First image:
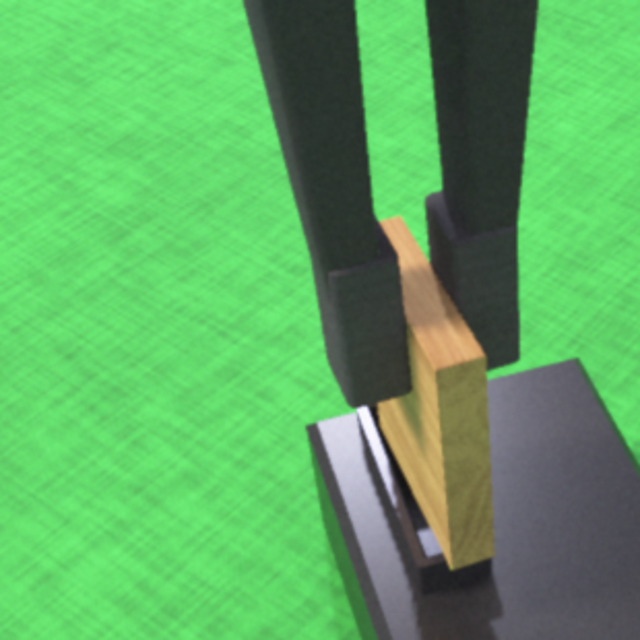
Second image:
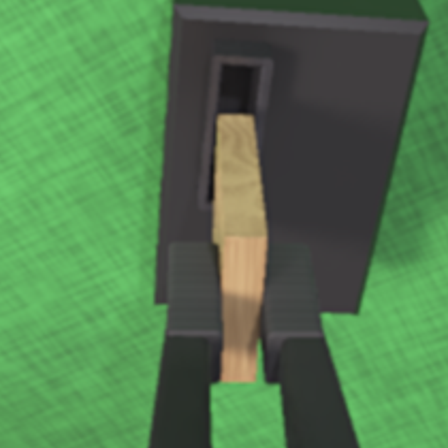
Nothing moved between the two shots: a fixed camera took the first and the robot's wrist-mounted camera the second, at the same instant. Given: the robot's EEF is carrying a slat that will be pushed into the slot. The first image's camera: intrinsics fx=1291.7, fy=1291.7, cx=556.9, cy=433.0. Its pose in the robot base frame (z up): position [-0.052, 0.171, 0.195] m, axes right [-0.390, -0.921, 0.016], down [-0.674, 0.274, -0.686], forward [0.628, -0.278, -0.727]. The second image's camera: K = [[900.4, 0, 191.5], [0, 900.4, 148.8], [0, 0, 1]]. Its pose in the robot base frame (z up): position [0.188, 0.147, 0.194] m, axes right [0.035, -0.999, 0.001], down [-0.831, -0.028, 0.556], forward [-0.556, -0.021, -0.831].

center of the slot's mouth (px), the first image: (420, 470)
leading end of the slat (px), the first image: (435, 488)
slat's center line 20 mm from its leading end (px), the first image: (426, 395)
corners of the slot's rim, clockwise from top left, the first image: (368, 405), (413, 394), (476, 540), (427, 554)
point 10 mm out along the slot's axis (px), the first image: (416, 427)
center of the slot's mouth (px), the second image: (233, 138)
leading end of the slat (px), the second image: (231, 183)
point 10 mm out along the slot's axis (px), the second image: (235, 165)
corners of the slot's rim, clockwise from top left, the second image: (222, 65), (262, 67), (244, 204), (207, 202)
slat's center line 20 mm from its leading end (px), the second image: (236, 242)
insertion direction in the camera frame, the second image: [0.00, -0.56, 0.83]
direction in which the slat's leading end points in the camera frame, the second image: [0.00, -0.53, 0.85]
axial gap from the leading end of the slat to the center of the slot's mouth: 4.4 mm
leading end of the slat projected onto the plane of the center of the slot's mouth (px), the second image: (231, 171)
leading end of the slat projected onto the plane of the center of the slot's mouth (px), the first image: (436, 506)
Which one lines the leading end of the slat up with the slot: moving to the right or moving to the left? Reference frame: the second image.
right
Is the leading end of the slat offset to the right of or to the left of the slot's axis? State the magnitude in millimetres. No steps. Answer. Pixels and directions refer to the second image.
left, 1.0 mm
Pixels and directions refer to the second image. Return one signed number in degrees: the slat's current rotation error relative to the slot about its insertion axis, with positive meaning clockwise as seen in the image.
-3
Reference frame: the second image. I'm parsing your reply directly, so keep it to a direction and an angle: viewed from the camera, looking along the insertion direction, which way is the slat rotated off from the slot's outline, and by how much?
counterclockwise 3°
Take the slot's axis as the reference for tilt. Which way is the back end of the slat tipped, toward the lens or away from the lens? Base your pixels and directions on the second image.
Toward the lens
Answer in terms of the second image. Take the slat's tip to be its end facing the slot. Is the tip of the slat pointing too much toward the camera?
No
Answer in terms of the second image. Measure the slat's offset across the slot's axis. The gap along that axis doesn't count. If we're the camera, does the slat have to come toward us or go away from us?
toward us
